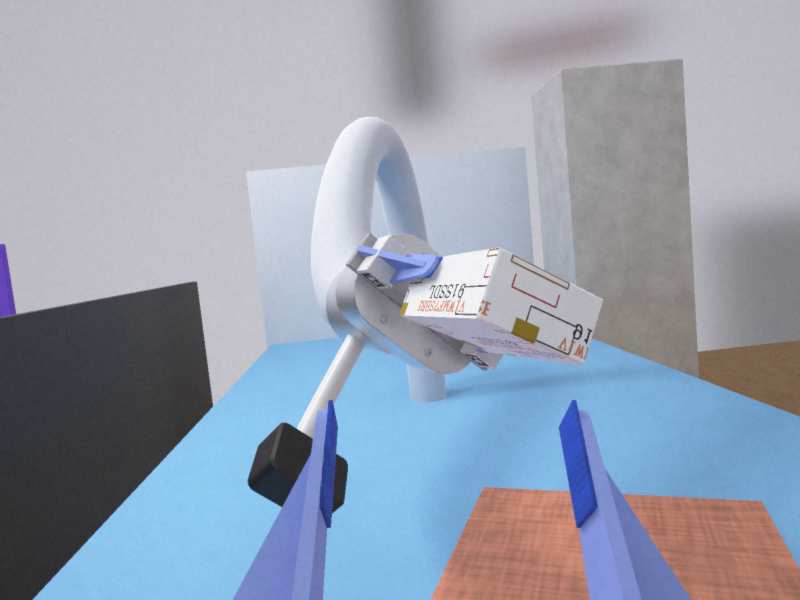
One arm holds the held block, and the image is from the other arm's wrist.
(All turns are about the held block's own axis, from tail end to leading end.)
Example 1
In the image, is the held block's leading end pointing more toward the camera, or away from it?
toward
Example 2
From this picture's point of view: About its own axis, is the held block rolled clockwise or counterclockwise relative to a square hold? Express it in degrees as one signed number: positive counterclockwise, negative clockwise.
+14
